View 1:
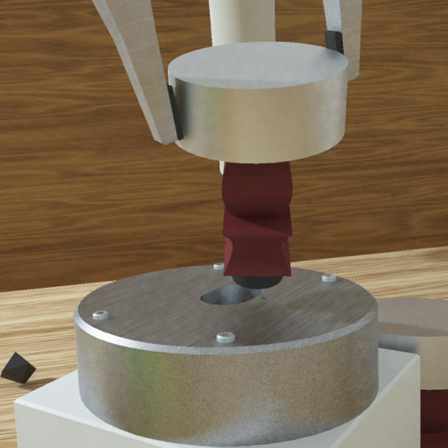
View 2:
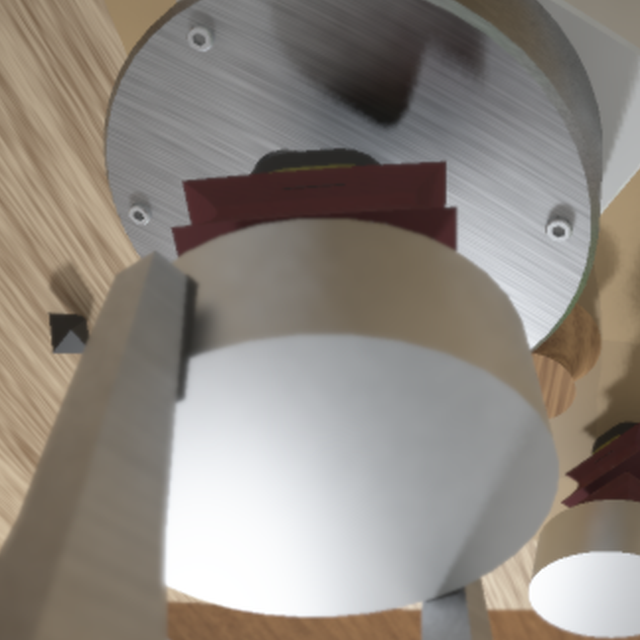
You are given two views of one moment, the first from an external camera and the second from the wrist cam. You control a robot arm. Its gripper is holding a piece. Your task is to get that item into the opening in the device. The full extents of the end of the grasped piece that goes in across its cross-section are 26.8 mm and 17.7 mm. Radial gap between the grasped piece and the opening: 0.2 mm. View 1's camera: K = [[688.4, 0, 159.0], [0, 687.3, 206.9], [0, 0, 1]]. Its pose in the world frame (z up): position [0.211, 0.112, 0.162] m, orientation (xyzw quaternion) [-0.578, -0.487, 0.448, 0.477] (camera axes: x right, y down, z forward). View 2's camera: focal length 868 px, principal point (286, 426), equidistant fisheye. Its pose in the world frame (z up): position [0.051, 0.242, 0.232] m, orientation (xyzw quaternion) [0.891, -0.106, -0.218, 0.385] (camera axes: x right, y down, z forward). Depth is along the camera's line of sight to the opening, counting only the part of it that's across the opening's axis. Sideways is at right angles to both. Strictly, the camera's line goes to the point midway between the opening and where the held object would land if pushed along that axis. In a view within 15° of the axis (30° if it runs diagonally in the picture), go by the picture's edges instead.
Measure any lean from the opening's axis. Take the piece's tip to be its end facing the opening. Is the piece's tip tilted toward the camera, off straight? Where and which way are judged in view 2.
No.
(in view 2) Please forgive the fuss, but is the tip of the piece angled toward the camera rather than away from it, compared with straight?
No
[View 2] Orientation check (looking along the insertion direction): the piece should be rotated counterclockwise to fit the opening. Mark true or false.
False
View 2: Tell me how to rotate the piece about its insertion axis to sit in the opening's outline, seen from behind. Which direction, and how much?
Clockwise, 28 degrees
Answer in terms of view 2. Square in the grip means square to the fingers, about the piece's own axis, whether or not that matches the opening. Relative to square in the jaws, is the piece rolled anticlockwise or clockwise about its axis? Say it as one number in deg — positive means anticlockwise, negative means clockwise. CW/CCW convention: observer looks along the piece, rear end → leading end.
-31
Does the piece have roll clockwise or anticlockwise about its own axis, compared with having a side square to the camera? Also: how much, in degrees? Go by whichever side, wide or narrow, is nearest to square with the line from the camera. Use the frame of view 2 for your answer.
4° anticlockwise
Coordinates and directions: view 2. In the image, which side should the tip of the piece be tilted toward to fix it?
Right
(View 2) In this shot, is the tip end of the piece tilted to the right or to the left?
It's tilted to the left.
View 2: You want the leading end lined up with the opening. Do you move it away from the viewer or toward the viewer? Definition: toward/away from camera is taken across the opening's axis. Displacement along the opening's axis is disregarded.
away
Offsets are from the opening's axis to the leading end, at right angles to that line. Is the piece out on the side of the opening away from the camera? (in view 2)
No
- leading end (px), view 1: (257, 269)
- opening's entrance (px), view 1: (232, 294)
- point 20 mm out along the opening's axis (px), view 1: (230, 238)
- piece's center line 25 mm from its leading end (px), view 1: (256, 203)
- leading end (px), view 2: (317, 190)
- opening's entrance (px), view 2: (314, 199)
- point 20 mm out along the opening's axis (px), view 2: (283, 259)
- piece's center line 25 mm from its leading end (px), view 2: (318, 270)
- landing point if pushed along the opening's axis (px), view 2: (332, 162)
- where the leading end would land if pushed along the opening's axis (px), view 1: (258, 297)
